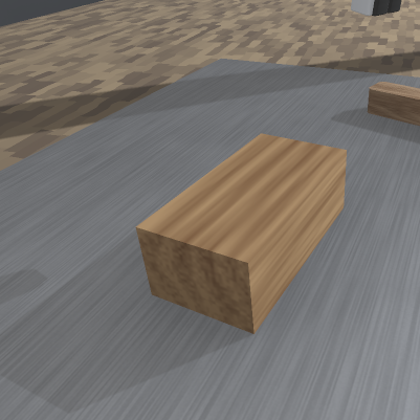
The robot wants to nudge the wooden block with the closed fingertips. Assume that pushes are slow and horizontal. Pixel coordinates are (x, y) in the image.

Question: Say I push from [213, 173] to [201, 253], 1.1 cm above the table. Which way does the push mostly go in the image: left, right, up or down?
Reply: down

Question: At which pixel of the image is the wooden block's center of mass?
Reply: [258, 215]

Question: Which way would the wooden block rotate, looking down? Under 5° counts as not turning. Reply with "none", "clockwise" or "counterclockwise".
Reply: counterclockwise
